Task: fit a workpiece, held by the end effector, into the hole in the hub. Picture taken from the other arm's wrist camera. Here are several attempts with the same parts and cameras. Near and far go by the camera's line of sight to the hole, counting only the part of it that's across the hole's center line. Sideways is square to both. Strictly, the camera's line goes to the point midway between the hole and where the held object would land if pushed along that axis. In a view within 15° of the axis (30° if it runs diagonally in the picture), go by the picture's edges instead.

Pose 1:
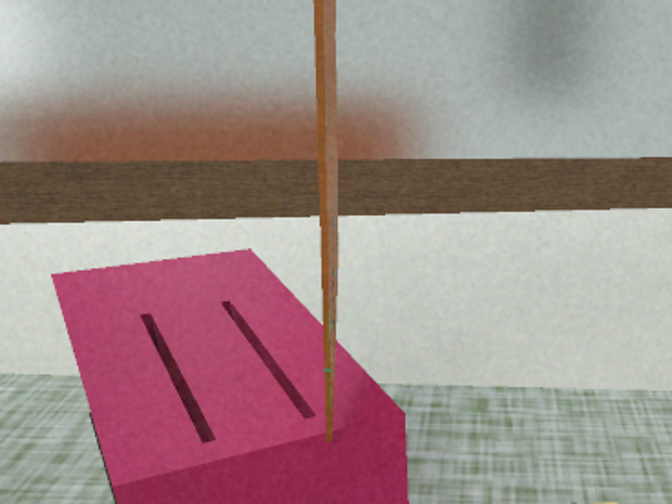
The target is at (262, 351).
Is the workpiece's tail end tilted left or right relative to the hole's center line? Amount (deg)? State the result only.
Right, 3 degrees
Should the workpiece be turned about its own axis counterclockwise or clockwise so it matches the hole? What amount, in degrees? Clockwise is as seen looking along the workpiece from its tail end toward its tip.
Counterclockwise, 22 degrees
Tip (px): (333, 339)
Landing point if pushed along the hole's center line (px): (336, 368)

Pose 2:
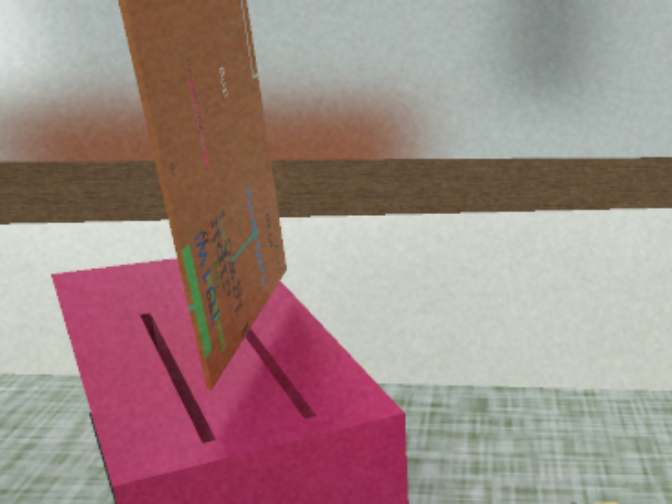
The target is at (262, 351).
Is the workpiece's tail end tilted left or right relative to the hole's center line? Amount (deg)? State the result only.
Left, 2 degrees
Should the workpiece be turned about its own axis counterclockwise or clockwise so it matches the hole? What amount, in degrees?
Counterclockwise, 30 degrees
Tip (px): (253, 320)
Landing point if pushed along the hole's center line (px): (256, 340)

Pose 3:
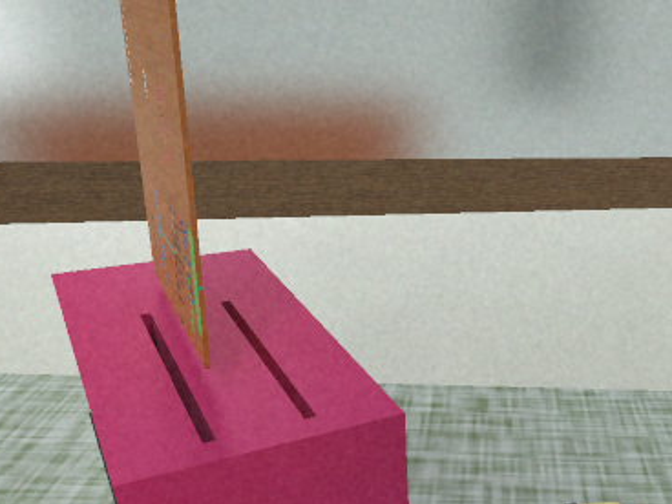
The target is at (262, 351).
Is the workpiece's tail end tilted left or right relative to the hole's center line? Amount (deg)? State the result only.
Right, 4 degrees
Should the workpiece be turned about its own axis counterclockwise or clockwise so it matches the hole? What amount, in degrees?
Counterclockwise, 1 degree
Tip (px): (179, 314)
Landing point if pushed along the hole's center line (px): (181, 326)

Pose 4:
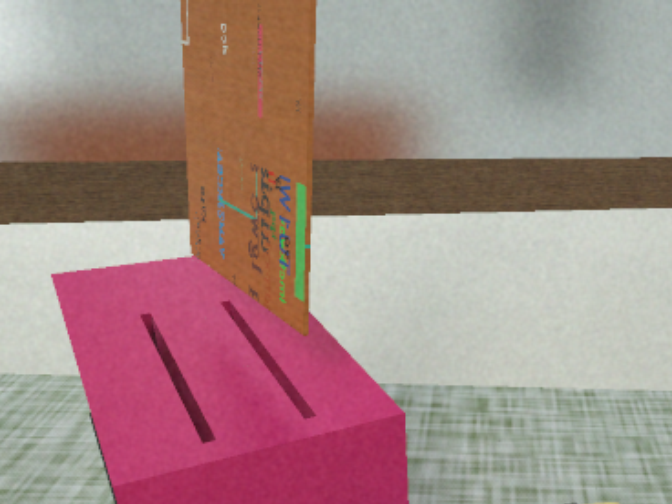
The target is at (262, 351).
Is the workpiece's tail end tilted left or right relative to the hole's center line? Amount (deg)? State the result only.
Right, 7 degrees
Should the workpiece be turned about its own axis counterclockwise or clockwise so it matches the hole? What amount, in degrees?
Clockwise, 6 degrees
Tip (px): (242, 289)
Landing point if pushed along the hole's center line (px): (250, 345)
